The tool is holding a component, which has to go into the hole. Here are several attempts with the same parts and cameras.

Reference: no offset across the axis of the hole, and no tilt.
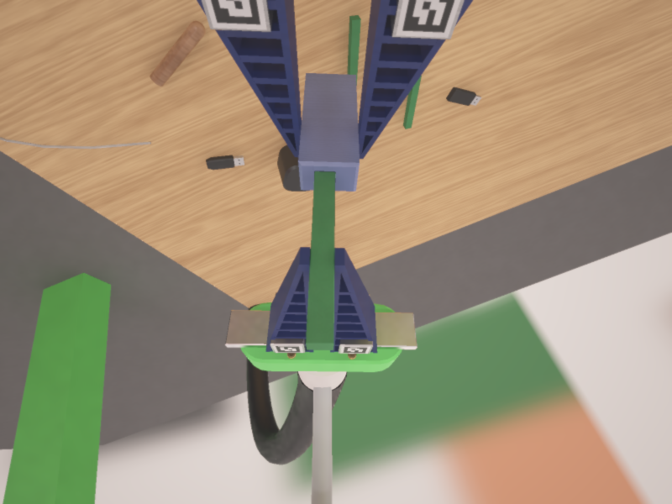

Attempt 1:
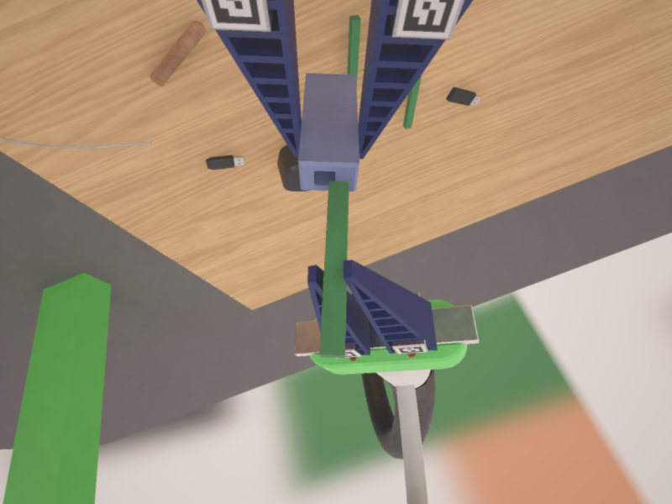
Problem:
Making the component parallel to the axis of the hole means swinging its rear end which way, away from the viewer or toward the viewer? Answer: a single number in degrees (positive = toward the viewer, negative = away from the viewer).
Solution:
7
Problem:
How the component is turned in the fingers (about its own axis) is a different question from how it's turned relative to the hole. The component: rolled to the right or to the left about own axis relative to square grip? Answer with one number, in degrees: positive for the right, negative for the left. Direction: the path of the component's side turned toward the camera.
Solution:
18
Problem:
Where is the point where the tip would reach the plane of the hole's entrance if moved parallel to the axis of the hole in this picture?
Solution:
(338, 185)

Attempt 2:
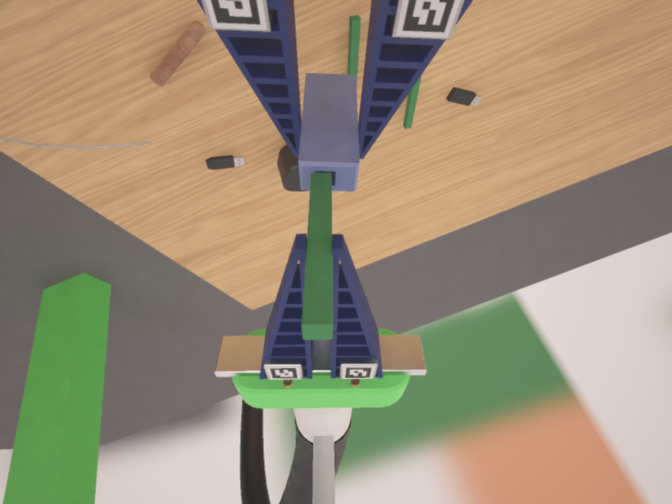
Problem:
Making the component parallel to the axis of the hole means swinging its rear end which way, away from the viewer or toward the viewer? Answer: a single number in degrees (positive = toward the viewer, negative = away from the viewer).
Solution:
-12
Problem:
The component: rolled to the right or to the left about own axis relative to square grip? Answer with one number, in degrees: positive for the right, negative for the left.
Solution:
0
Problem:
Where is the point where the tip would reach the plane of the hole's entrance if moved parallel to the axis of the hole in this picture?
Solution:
(321, 179)

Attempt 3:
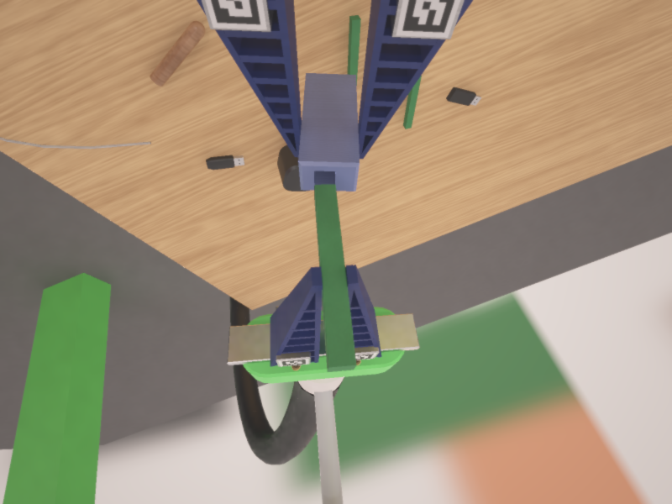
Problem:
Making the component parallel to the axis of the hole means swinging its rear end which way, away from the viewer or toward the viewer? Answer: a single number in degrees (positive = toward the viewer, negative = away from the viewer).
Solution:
2
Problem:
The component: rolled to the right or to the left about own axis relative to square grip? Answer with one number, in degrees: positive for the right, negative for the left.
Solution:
0
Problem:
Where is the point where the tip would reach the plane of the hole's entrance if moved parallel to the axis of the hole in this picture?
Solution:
(325, 178)
